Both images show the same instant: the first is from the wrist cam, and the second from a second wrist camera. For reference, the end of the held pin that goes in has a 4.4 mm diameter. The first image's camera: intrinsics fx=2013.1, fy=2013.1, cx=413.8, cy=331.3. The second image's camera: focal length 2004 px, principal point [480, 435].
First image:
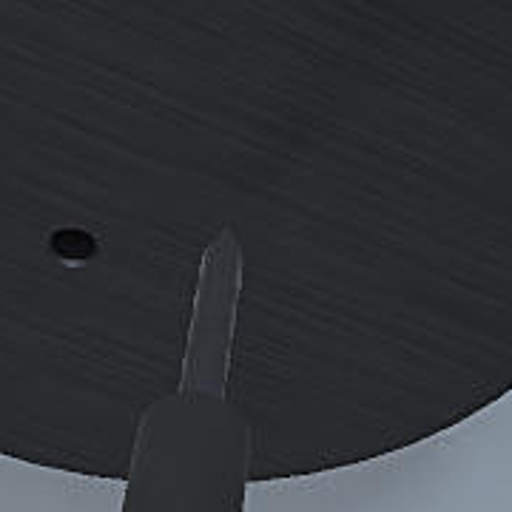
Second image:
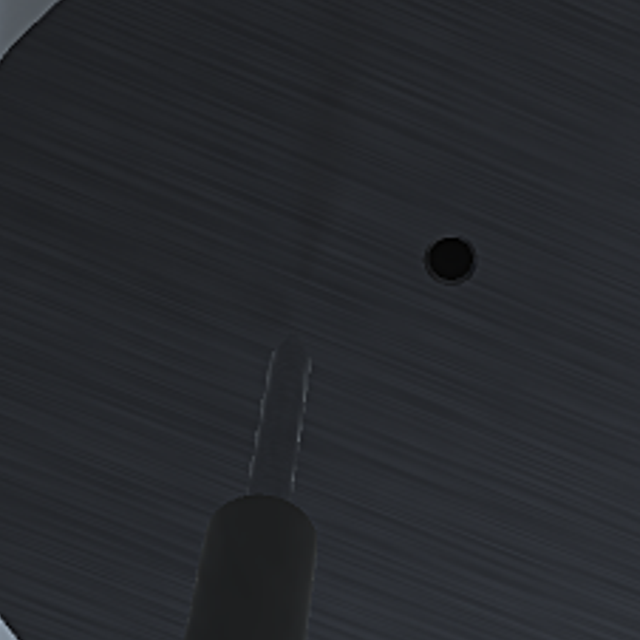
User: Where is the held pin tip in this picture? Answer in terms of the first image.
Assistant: [227, 229]

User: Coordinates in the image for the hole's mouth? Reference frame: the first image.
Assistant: [73, 248]

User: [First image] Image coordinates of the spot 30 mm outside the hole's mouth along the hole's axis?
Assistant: [38, 441]

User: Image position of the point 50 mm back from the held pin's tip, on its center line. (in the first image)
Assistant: [185, 494]

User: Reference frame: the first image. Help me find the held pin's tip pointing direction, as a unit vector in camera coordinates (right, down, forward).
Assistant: [0.00, -0.52, 0.85]

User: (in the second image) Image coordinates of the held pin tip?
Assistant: [294, 333]

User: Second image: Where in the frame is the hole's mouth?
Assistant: [450, 259]

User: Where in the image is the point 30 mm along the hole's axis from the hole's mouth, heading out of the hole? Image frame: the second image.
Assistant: [437, 331]

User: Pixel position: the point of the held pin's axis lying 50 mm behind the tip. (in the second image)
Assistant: [252, 597]

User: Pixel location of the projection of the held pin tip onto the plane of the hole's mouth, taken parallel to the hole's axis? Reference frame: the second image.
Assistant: [297, 326]

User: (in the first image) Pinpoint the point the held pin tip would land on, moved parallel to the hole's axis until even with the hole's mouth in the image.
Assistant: [229, 211]

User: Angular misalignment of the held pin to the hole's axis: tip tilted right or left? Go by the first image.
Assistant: right

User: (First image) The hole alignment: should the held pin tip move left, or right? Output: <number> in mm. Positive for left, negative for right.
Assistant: 16.8

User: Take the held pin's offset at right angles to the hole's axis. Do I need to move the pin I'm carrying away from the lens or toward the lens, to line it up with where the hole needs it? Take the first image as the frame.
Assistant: I need to move it away from the lens.

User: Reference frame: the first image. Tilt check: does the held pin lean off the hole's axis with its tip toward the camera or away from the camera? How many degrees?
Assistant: away, 13°

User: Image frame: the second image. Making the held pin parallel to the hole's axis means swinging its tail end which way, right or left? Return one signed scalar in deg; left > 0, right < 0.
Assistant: 6

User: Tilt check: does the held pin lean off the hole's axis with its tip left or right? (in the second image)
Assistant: left

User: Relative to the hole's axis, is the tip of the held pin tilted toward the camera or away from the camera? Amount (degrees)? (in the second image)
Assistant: toward, 12°

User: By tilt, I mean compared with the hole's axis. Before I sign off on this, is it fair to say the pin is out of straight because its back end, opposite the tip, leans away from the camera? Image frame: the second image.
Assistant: Yes
